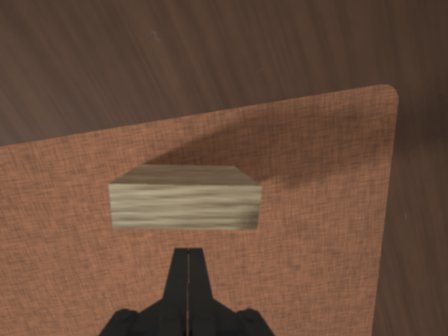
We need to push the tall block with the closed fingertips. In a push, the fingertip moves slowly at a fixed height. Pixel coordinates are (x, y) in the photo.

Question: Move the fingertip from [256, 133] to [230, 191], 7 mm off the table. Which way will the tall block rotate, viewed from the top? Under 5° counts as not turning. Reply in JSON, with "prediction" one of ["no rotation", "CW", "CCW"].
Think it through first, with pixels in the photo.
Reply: In the photo, it goes mostly down.
The center of mass is at [186, 190]. Projected to the push's height, it's at [187, 181].
The push's line passes right of the center of mass.
Pushing down, right of the center of mass, turns it clockwise.
Answer: {"prediction": "CW"}
